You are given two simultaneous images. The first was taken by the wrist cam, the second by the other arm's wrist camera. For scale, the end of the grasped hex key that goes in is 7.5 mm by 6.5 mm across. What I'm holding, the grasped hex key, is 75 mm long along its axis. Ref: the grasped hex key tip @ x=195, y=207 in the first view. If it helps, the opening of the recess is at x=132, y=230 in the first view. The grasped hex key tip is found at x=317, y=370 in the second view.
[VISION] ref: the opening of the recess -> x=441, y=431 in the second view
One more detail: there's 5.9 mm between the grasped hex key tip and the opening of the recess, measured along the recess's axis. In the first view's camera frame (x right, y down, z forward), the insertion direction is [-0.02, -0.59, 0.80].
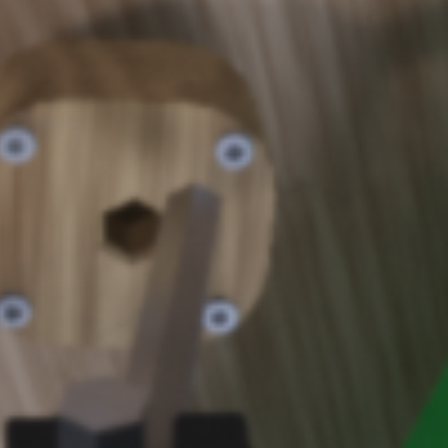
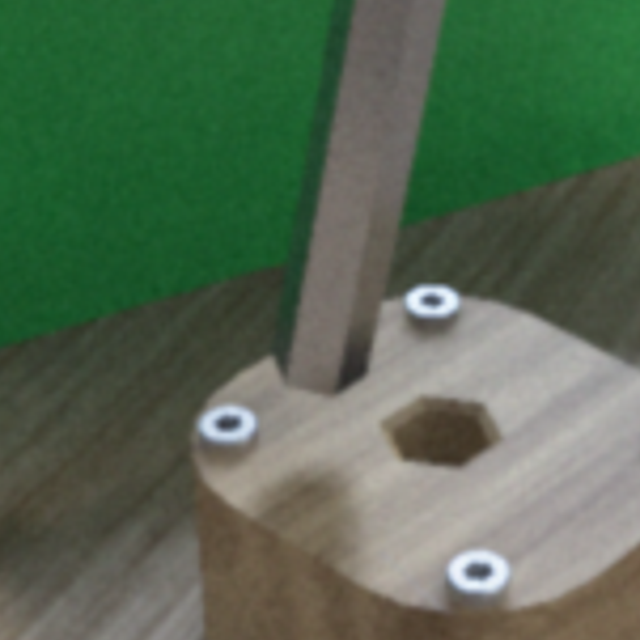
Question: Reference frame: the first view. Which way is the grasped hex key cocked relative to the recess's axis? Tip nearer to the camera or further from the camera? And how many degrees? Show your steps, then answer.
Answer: Tip at x=195, y=207
30 mm back along its center line: x=164, y=355
If it were straight, that would be at x=215, y=340
The difference has a component of 11.5 px further from the camera
At about 8.17 px/mm, that's 11.5 / 8.17 = 1.4 mm
Its tail end leans asin(1.4 / 30) = 3° that way, so its tip points nearer to the camera
So: 3° nearer
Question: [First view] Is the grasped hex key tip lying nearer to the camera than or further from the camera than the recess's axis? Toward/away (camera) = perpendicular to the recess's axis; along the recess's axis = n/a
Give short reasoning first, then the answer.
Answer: The first view: tip at x=195, y=207, recess at x=132, y=230
The second view: tip at x=317, y=370, recess at x=441, y=431
Let g be the gap along the axis, d the offset away from the first view's camera, and s the offset to the right in the first view
s ≈ 7.7 mm
In the first view it looks -2.1 mm out along the axis: 0.47 g + 0.88 d - 0.03 s = -2.1
In the second view it looks 4.7 mm out along the axis: 0.8 g + 0.5 d + 0.33 s = 4.7
Solving: g = 6.0 mm, d = -5.4 mm
So: Nearer
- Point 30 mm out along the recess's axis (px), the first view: x=143, y=361
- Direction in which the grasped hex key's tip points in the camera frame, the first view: [0.15, -0.64, 0.75]
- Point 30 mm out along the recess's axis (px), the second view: x=441, y=92
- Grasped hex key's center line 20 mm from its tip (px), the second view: x=359, y=155
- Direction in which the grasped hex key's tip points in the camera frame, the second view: [-0.21, 0.79, 0.57]
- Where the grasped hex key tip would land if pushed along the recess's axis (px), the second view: x=320, y=432
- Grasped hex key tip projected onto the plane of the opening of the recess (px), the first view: x=192, y=185
